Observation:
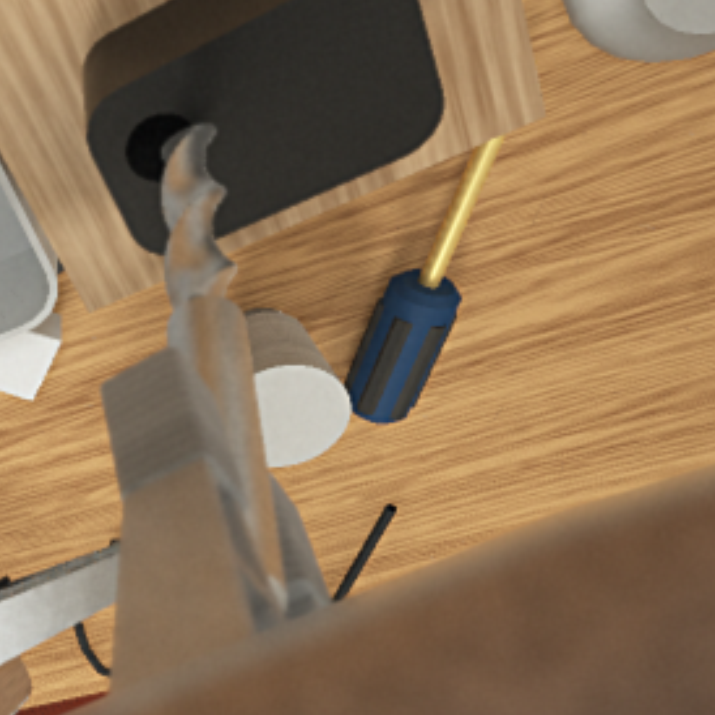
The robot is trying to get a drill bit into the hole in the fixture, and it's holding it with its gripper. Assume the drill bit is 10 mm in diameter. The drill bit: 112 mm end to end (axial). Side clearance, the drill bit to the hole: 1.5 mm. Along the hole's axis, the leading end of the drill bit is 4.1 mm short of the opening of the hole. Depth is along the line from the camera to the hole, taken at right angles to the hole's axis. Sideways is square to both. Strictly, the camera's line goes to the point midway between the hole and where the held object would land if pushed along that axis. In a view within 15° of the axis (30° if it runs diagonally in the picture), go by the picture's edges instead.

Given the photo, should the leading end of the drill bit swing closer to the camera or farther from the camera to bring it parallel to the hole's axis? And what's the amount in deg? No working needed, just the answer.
closer, 2.4 deg
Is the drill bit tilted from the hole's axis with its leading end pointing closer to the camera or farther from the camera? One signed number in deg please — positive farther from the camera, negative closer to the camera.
2.4
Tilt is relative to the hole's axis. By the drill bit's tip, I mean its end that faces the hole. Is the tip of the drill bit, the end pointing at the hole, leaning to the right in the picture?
Yes
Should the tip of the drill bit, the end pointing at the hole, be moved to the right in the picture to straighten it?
No
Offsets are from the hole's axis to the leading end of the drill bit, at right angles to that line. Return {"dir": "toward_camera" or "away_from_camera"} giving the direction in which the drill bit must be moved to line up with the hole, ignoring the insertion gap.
{"dir": "away_from_camera"}
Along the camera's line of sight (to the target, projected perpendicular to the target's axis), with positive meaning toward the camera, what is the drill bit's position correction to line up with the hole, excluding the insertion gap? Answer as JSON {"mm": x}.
{"mm": -1.6}
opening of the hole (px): (161, 148)
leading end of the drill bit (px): (188, 140)
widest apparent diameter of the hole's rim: 75 px
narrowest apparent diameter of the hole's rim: 66 px
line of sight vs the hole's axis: 24.1 deg
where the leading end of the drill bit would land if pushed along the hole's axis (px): (186, 131)
